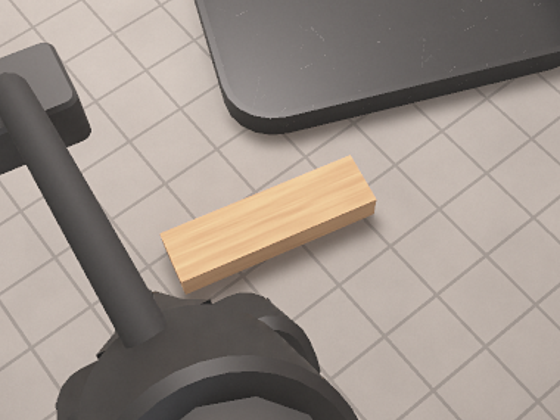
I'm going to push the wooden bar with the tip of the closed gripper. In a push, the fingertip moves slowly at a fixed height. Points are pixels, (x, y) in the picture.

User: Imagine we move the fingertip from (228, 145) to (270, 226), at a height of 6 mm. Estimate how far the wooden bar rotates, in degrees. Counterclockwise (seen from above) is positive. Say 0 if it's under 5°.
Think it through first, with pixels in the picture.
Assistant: In the picture, it goes mostly down.
The center of mass is at (269, 223).
The push's line passes through the center of mass.
Pushing down, through the center of mass, slides it with almost no turn.
Answer: 0
